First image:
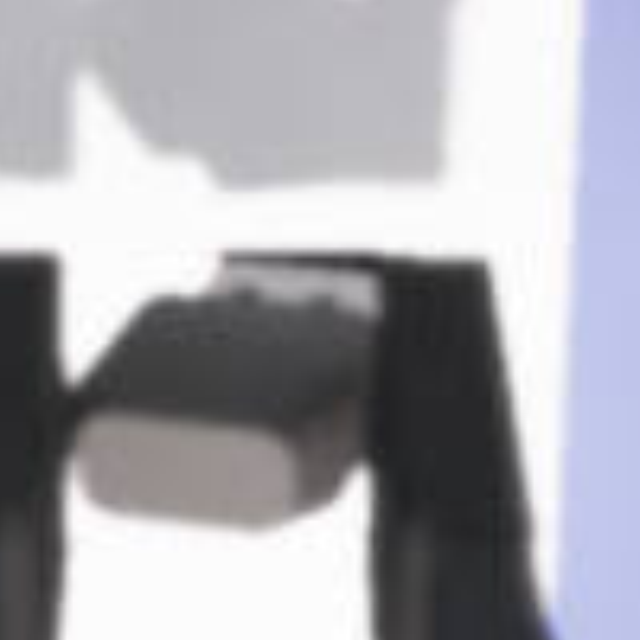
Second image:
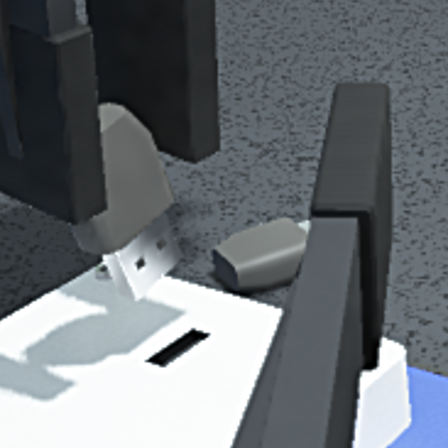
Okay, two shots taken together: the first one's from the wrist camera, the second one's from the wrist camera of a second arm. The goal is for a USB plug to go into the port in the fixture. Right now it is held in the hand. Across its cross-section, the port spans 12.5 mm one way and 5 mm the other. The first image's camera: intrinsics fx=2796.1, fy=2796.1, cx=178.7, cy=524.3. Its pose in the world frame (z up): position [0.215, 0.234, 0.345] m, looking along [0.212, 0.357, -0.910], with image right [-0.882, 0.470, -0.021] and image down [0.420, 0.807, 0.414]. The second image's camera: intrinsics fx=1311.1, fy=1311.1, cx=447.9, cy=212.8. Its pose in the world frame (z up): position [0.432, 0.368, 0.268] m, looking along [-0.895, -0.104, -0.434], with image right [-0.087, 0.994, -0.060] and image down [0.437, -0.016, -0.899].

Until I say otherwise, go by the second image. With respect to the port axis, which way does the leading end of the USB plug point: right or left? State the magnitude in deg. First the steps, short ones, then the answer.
Leading end at (152, 276)
20 mm back along its center line: (112, 183)
If it were straight, that would be at (132, 169)
The difference has a component of 22.7 px left
At about 6.32 px/mm, that's 22.7 / 6.32 = 3.6 mm
Its back end leans asin(3.6 / 20) = 10° that way, so its leading end points right
So: right, 10 degrees
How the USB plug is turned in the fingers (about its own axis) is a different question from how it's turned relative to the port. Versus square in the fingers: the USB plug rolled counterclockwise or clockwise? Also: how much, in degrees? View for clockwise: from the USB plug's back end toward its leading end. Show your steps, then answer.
Across its leading end, its midline runs from (128, 298) to (174, 254)
Square in the fingers, that would run from (128, 298) to (174, 254)
So it's rolled about 0°
So: 0 degrees
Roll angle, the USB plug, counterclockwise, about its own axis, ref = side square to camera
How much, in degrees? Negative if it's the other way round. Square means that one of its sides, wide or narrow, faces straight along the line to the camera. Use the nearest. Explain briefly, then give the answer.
Across its leading end, its midline runs from (128, 298) to (174, 254)
Square to the camera, that would run from (118, 290) to (185, 262)
So it's rolled about 34° counterclockwise
So: +34
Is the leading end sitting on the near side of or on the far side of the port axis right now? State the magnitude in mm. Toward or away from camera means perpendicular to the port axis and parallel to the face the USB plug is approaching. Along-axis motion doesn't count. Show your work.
The second image: leading end at (152, 276), port at (178, 347)
The first image: leading end at (304, 298), port at (301, 278)
Let g be the gap along the axis, d the offset away from the second image's camera, and s the offset to the right in the second image
s ≈ -2.3 mm
In the second image it looks 12.8 mm out along the axis: 0.87 g + 0.5 d = 12.8
In the first image it looks 1.4 mm out along the axis: 0.33 g - 0.66 d + 0.67 s = 1.4
Solving: g = 13.4 mm, d = 2.3 mm
So: far side, 2.3 mm
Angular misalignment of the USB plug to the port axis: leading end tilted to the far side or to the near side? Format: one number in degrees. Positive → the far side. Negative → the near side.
+10
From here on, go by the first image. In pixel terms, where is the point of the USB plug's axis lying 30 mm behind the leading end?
(188, 469)
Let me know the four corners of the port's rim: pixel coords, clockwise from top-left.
(215, 246), (387, 245), (386, 310), (215, 311)
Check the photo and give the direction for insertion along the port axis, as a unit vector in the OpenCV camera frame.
[0.02, -0.41, 0.91]
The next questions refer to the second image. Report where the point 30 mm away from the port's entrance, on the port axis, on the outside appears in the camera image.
(151, 191)
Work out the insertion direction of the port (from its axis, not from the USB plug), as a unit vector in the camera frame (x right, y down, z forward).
[0.06, 0.90, 0.43]
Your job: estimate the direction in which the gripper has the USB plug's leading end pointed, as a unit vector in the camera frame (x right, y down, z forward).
[0.19, 0.77, 0.61]
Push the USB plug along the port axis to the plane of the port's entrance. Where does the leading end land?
(164, 343)
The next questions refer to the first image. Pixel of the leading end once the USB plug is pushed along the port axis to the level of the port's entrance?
(300, 235)
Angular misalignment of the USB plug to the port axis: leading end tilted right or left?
right
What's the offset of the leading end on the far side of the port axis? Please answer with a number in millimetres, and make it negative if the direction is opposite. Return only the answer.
-3.3
